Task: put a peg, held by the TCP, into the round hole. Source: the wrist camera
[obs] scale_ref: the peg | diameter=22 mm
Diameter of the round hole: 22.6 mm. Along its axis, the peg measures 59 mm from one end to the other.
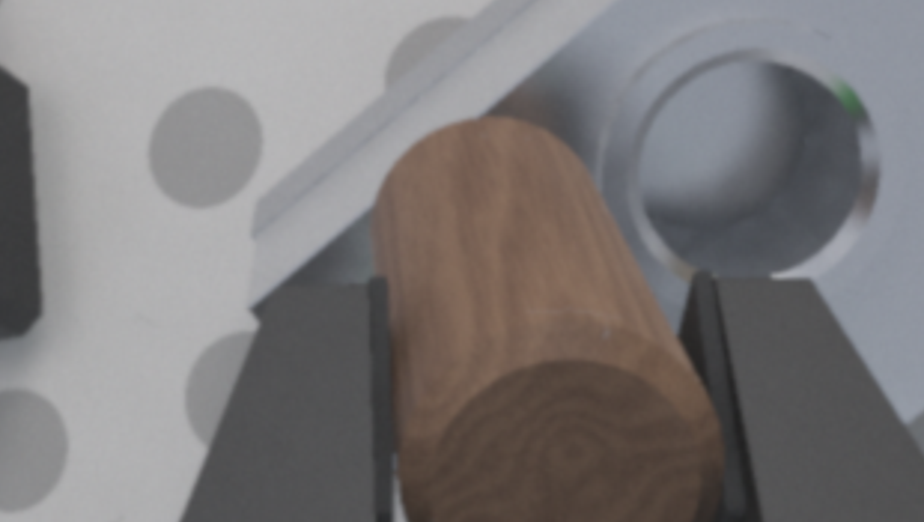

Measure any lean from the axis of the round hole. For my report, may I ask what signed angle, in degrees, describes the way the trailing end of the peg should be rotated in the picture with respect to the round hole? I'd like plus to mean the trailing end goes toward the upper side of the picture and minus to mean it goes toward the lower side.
+4°
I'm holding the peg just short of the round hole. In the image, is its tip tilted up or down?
Up
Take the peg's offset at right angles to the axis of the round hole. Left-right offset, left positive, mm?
27.9 mm
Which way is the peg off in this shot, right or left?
It's off to the left.
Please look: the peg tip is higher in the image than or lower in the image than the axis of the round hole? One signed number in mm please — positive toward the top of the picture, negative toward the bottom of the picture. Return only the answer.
-2.7
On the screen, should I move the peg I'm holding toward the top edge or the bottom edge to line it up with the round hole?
top
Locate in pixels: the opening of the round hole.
(753, 174)
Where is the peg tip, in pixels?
(484, 224)
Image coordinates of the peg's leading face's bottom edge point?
(481, 312)
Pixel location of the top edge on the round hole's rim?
(760, 62)
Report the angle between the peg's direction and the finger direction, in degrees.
37°
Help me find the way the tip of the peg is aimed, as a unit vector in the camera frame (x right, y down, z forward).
[-0.01, -0.32, 0.95]
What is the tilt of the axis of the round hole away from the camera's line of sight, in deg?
17°
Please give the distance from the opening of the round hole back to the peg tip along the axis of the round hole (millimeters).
10.7 mm
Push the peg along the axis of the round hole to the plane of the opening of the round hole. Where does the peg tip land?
(475, 200)
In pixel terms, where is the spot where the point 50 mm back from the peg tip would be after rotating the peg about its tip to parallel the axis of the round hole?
(541, 380)
